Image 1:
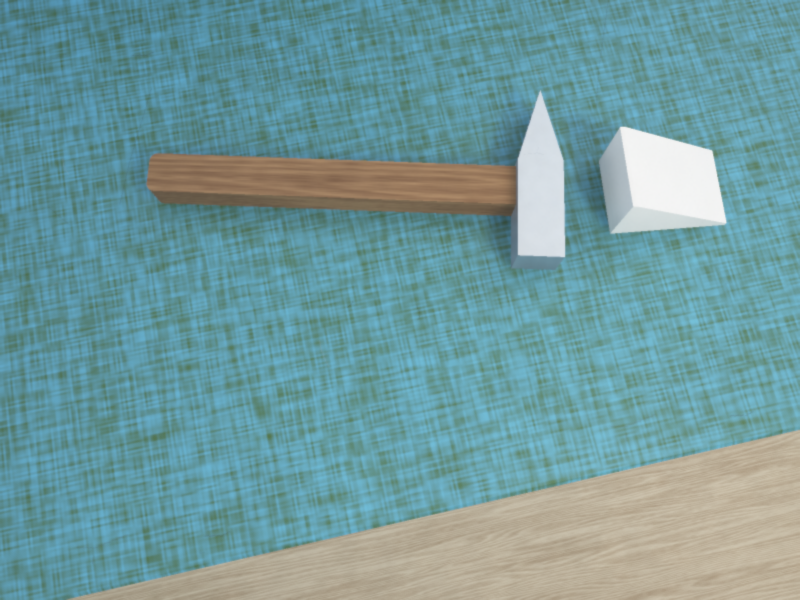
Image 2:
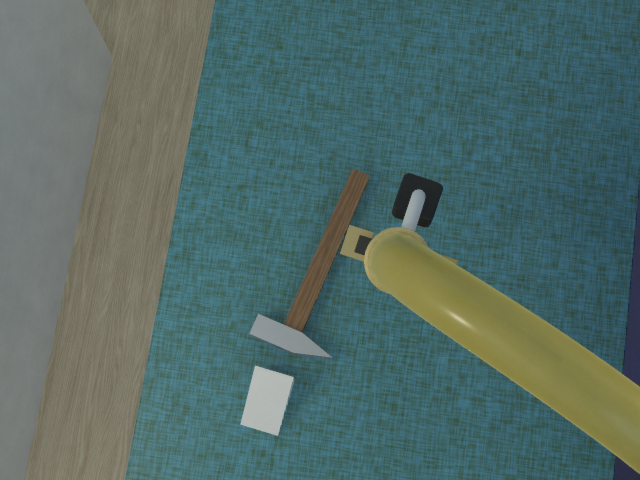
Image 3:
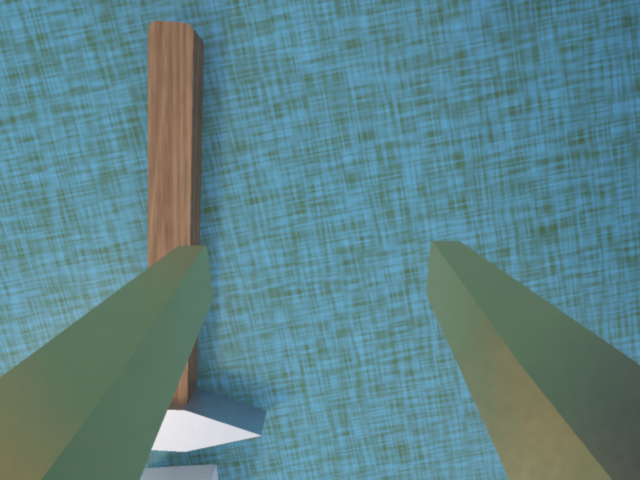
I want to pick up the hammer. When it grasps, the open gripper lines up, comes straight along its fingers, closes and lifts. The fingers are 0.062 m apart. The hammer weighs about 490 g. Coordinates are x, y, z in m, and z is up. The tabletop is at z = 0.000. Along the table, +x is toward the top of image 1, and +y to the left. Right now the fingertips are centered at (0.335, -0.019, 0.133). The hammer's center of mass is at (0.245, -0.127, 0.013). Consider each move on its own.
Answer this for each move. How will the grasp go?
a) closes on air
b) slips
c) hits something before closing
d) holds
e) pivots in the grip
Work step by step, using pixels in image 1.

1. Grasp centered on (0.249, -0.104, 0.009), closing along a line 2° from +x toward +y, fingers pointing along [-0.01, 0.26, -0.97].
Open fingertips: (468, 141) and (475, 239)
Their height above the table: 0.009 m
Way in: clear.
The fingers overlap it by 0.013 m from their tips.
Width at the pads: 0.024 m
Once gripped, the pads press on it head-on.
Weight: about 490 g
Center of mass: (511, 194)
The pads can hold that.
Answer: d

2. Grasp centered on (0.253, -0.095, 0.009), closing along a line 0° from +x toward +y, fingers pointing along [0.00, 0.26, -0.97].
Open fingertips: (455, 136) and (457, 233)
Their height above the table: 0.009 m
Way in: clear.
The fingers overlap it by 0.013 m from their tips.
Width at the pads: 0.024 m
Once gripped, the pads press on it head-on.
Weight: about 490 g
Center of mass: (511, 194)
The pads can hold that.
Answer: d
